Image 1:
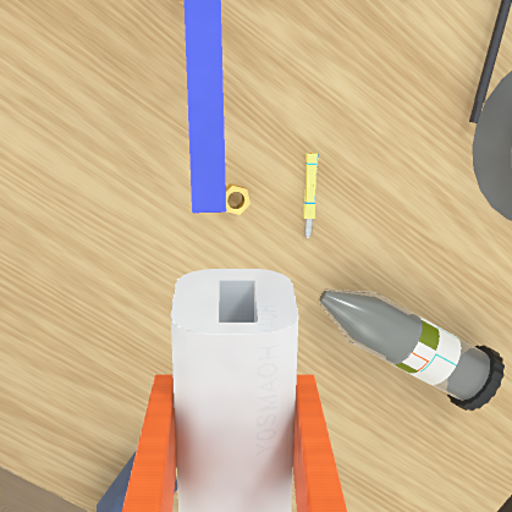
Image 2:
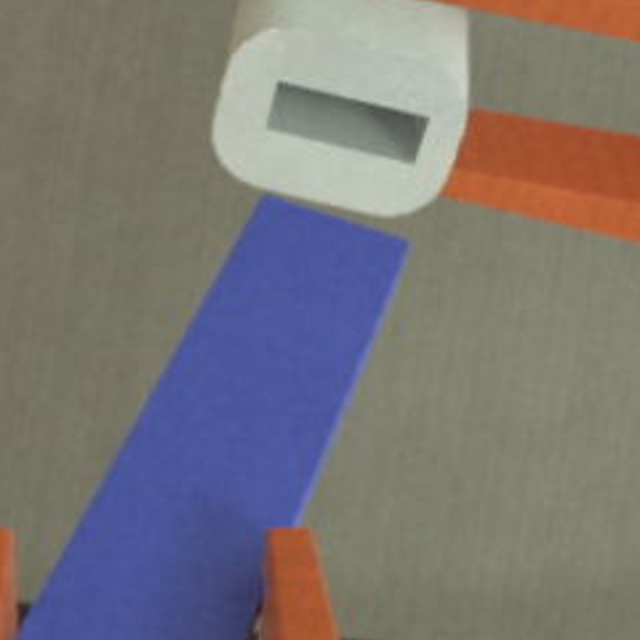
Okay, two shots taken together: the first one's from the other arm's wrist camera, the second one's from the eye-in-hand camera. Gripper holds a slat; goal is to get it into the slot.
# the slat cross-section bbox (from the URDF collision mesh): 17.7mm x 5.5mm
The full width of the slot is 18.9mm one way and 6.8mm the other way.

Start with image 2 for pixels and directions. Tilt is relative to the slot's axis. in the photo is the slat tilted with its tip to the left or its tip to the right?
right
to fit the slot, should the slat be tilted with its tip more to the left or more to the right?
left
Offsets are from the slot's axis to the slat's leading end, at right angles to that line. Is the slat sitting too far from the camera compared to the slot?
Yes
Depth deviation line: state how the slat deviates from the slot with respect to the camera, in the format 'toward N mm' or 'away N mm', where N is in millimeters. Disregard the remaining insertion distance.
away 4.9 mm
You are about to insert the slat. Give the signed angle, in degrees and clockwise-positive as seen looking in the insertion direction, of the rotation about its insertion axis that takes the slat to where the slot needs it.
+1.7°
